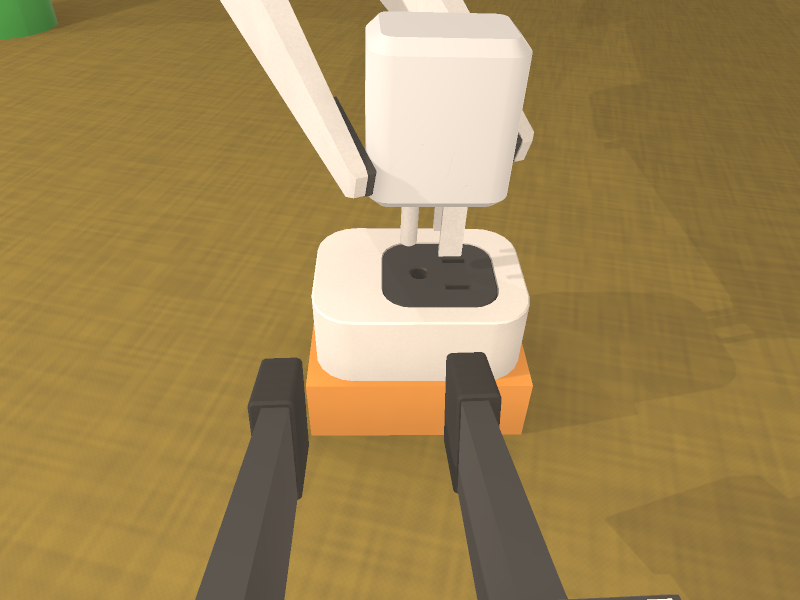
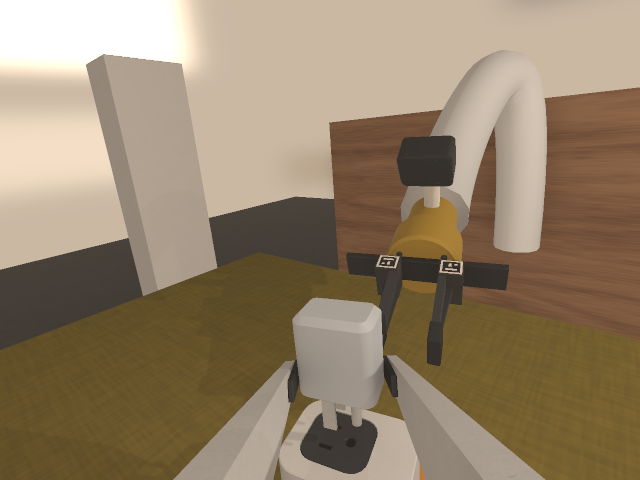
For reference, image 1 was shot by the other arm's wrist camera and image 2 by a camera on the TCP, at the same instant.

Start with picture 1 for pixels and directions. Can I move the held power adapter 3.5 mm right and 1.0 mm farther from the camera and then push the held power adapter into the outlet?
No. Twist the held power adapter 2 degrees clockwise, as seen from its back end. Then make that move, and slide it straight in.
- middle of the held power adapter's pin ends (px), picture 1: (428, 242)
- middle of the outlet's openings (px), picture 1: (438, 272)
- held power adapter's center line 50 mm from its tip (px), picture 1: (444, 65)
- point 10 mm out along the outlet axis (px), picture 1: (440, 245)
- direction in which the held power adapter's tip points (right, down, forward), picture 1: [-0.04, 0.75, 0.66]
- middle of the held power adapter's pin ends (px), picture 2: (345, 420)
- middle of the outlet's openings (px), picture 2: (339, 438)
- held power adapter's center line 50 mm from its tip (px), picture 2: (337, 327)
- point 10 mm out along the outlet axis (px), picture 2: (338, 422)
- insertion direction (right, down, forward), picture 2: [0.07, 0.96, 0.28]
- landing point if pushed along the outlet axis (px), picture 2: (346, 439)
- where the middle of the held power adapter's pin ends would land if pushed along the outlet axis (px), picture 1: (426, 274)
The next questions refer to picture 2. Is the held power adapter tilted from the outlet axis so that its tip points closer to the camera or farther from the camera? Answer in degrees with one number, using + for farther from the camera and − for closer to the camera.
-1
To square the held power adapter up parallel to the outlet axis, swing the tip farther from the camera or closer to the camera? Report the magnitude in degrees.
farther, 1 degree
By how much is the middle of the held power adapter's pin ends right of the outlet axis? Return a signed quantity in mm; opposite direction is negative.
+3.5
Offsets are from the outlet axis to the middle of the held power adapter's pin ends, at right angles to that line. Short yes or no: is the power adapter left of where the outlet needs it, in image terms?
No
